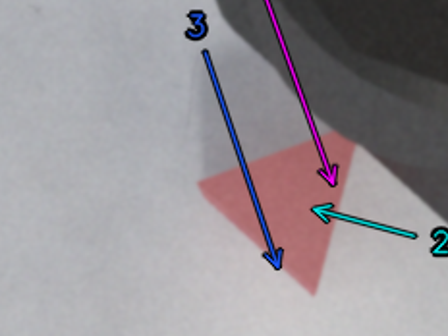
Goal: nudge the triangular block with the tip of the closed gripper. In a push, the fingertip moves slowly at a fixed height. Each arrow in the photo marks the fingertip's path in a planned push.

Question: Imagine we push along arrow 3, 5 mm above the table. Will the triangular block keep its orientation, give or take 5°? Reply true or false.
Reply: false
